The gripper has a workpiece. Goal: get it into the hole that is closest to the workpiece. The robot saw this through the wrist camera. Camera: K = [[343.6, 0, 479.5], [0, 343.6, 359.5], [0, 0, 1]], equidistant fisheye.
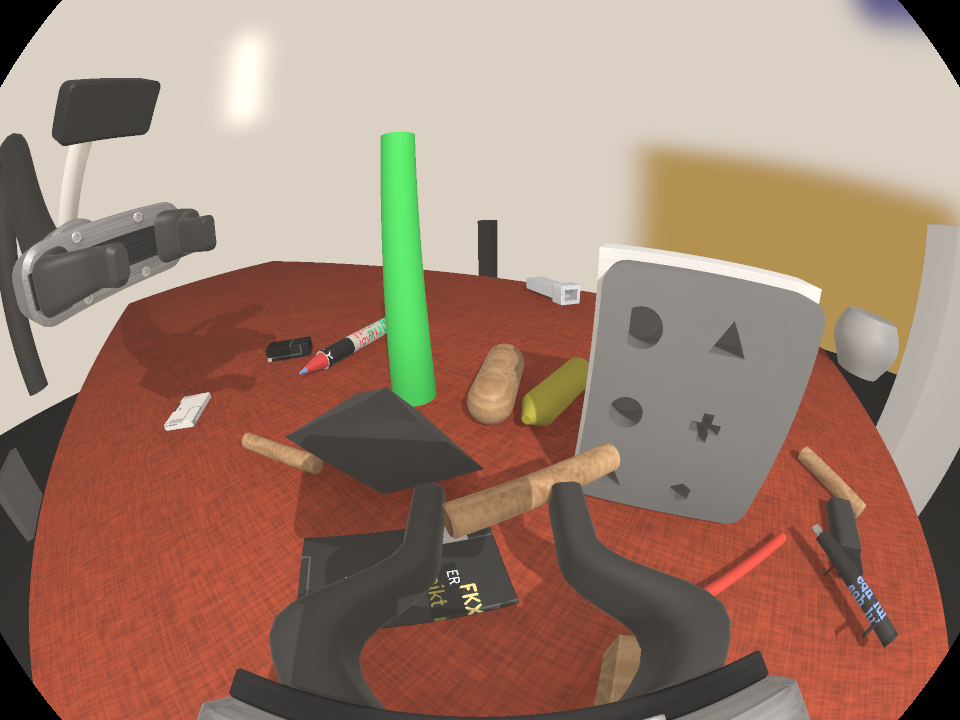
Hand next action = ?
Swing the workpiece's back end 36° right and 4° farther from the camera, pivoting on its tip. Move the workpiece 1.6 mm right and 5.7 mm closer to the camera. Then slide it straight in.
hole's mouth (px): (625, 412)
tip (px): (610, 456)
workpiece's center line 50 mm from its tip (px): (452, 520)
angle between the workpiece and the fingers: 63°
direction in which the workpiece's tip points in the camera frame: [0.89, -0.16, 0.43]
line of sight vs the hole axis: 31°
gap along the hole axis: 16.5 mm
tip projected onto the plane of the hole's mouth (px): (617, 426)
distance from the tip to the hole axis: 6.0 mm
